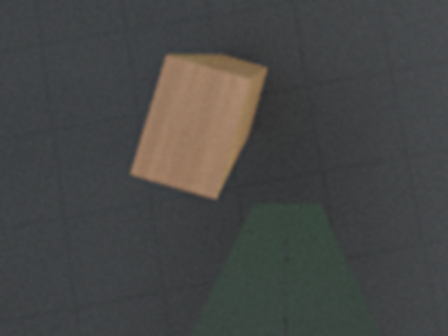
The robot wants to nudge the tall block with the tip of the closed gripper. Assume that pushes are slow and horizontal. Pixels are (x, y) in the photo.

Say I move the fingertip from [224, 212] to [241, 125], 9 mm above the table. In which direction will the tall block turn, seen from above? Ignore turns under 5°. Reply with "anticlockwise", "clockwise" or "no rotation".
anticlockwise

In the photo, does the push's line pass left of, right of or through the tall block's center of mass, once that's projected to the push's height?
Right of it

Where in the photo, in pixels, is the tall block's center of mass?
[218, 106]

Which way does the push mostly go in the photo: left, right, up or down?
up
